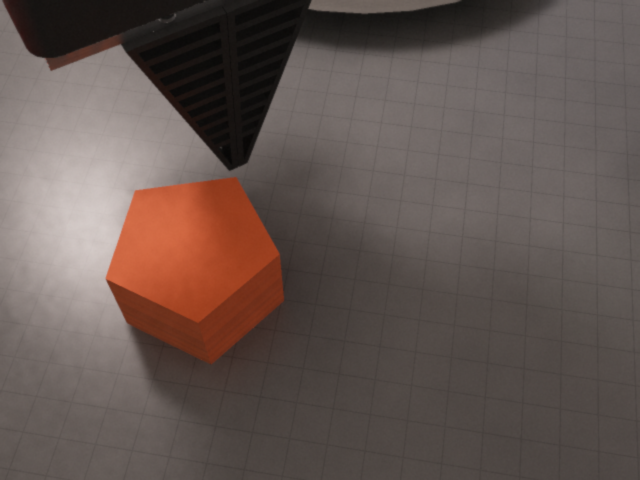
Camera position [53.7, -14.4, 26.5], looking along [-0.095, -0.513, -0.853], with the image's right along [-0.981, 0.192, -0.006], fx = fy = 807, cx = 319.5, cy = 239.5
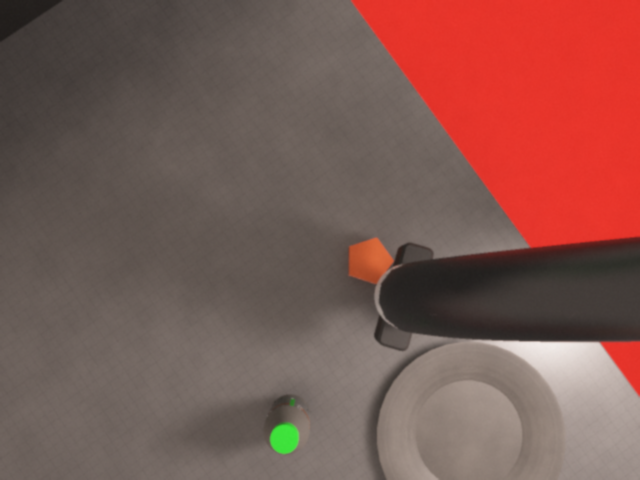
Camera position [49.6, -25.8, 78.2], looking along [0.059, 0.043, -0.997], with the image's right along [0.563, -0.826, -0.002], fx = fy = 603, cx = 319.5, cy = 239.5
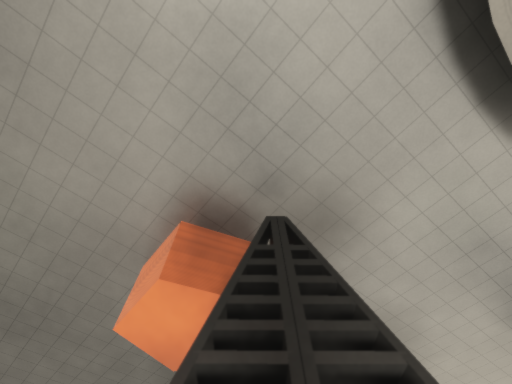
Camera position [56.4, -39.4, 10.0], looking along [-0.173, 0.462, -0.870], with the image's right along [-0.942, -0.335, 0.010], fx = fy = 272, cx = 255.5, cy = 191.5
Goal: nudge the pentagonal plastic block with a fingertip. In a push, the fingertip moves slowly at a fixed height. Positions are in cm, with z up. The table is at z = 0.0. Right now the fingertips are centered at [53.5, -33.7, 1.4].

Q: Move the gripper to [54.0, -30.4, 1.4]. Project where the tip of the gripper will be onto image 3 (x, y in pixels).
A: [236, 279]

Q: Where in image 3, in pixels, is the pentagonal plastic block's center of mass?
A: [198, 296]

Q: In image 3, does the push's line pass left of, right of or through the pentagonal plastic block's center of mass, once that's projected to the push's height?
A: Right of it

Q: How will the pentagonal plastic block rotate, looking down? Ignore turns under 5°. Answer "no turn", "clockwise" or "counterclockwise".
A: clockwise
